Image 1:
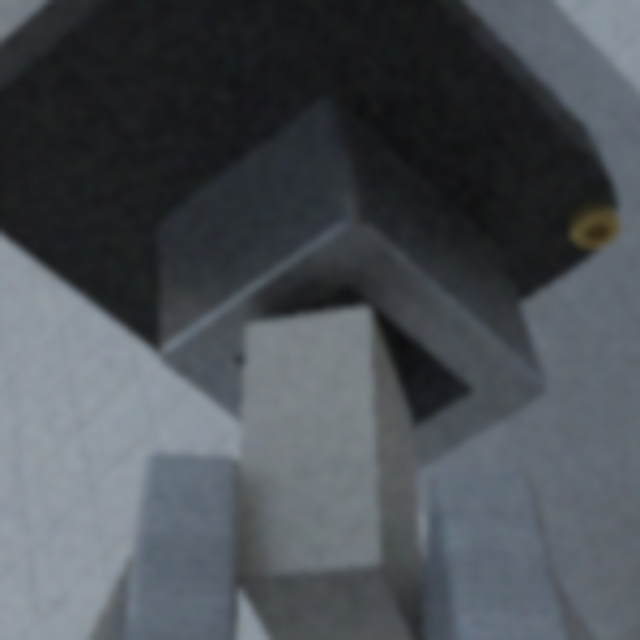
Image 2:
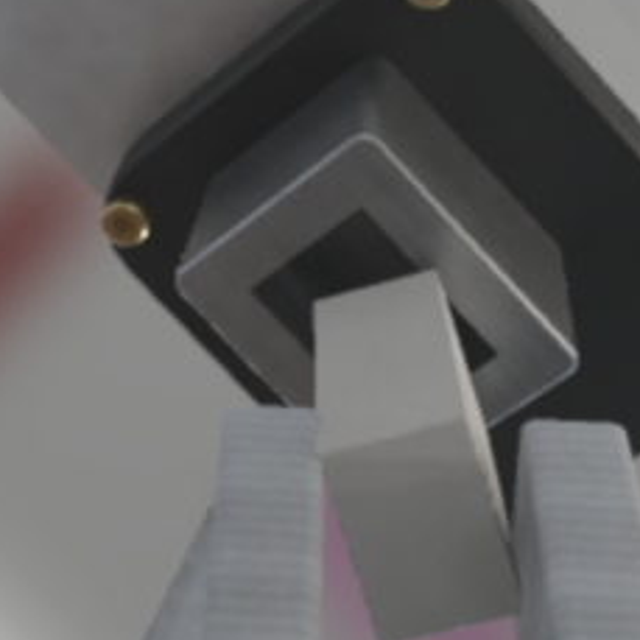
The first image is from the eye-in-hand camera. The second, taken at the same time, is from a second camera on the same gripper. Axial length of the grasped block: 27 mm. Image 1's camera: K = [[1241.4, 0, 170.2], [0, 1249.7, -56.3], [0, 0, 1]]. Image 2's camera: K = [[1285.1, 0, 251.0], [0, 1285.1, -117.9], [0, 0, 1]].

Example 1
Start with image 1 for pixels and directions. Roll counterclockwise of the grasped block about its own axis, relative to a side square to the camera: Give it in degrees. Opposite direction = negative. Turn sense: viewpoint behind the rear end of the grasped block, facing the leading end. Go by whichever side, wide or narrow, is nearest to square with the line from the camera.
15

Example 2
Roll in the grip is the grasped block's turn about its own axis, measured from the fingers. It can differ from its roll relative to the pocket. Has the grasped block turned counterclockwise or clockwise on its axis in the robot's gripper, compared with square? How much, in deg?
18 deg counterclockwise

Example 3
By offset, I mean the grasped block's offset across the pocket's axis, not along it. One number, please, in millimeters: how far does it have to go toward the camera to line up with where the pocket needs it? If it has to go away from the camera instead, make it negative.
-4 mm

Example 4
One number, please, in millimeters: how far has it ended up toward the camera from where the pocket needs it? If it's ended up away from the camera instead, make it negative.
+4 mm

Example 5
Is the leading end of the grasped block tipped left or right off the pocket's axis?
Right

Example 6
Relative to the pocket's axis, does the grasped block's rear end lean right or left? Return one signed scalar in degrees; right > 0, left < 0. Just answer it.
-7

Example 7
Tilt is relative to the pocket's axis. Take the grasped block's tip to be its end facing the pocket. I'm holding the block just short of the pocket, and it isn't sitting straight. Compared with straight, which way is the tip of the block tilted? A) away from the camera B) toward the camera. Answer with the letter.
B

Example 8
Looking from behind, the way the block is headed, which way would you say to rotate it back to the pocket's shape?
Counterclockwise.

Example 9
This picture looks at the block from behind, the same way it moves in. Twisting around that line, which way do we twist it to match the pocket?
Counterclockwise.
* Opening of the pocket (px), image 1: (355, 375)
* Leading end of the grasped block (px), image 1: (331, 371)
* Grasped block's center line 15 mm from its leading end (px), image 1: (332, 505)
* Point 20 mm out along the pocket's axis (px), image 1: (383, 542)
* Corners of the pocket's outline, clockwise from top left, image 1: (233, 359), (347, 282), (475, 390), (362, 459)
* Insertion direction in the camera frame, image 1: [0.00, -0.48, 0.88]
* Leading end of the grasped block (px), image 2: (400, 365)
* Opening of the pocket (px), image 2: (373, 322)
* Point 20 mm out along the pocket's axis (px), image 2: (361, 452)
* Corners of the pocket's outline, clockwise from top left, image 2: (248, 290), (361, 206), (500, 354), (384, 432)
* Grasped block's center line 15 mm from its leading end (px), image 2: (412, 452)
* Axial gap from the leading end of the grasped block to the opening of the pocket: 2 mm
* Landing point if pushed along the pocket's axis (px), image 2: (401, 352)
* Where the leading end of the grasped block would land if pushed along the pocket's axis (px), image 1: (328, 353)

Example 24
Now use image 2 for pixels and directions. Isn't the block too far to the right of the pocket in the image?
Yes

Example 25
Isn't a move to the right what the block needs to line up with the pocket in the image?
No
